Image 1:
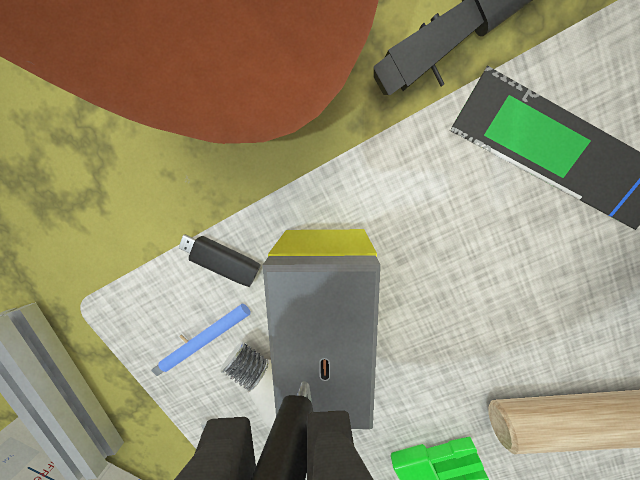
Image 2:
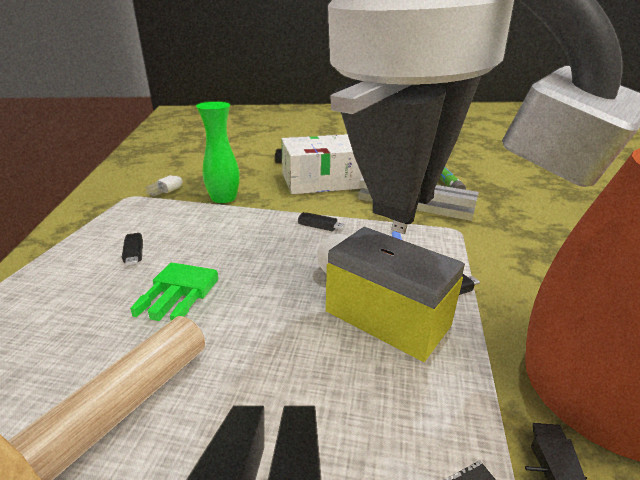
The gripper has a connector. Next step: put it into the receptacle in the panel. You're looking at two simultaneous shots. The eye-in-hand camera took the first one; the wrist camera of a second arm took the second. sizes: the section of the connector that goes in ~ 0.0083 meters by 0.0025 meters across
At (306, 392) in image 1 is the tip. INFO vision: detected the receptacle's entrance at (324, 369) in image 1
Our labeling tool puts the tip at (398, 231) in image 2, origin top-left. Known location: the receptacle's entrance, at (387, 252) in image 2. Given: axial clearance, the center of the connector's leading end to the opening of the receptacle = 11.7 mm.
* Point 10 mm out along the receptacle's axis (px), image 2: (389, 236)
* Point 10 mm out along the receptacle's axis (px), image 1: (323, 395)
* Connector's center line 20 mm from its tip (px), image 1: (283, 468)
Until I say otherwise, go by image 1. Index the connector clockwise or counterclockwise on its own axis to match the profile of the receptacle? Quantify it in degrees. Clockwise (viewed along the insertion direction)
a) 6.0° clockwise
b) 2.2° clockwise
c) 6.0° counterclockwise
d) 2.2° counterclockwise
a
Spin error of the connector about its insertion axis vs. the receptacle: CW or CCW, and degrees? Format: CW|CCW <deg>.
CCW 6.0
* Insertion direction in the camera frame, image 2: [-0.01, 0.86, 0.51]
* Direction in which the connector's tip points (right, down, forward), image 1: [0.20, -0.25, 0.95]
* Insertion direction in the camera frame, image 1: [0.05, -0.27, 0.96]
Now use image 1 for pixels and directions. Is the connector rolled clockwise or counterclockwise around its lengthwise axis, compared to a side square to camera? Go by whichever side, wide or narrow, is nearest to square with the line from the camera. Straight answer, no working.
Counterclockwise
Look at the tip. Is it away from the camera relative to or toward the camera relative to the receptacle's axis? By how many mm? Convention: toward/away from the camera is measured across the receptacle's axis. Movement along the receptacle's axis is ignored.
Toward, 2 mm
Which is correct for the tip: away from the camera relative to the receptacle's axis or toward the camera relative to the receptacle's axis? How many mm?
Toward, 2 mm
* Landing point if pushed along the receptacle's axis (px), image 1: (310, 362)
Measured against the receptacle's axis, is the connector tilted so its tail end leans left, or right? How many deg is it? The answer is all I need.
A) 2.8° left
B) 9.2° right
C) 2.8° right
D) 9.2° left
D
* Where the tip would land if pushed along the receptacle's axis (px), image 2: (395, 249)
